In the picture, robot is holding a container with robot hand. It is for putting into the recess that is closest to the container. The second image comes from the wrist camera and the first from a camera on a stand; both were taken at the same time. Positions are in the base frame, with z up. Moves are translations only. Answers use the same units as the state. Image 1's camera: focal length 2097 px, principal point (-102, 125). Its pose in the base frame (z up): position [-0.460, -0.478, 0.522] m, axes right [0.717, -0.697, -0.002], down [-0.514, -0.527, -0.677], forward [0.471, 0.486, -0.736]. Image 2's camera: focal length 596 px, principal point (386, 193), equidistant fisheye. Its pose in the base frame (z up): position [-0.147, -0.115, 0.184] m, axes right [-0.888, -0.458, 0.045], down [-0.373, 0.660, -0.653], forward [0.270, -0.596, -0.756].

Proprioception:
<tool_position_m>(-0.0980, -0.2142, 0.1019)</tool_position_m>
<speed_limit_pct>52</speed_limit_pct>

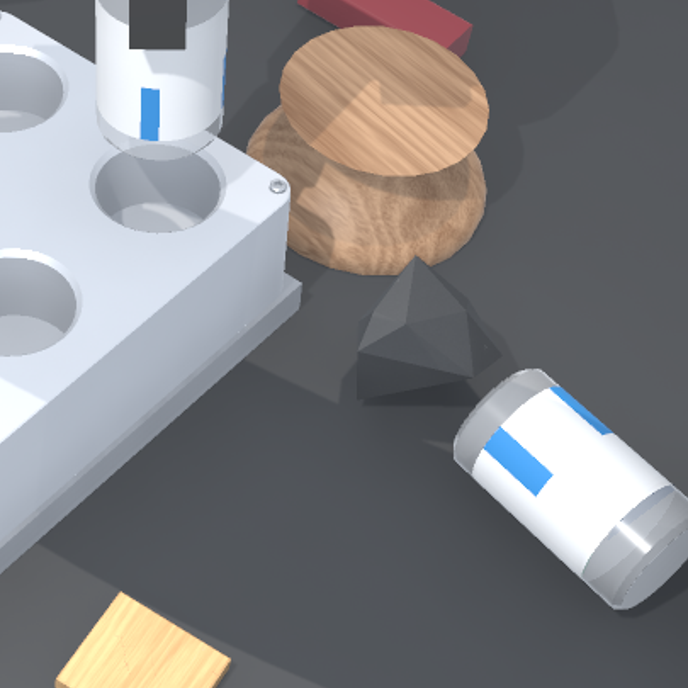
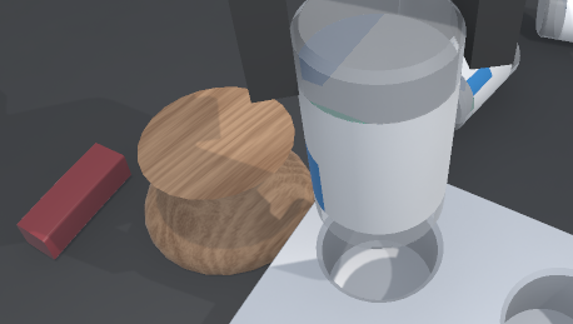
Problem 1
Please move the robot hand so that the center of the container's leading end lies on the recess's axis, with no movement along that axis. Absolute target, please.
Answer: (-0.0979, -0.2140, 0.1019)

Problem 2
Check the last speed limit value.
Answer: 52%

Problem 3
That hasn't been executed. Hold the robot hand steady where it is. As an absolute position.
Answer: (-0.0980, -0.2142, 0.1019)
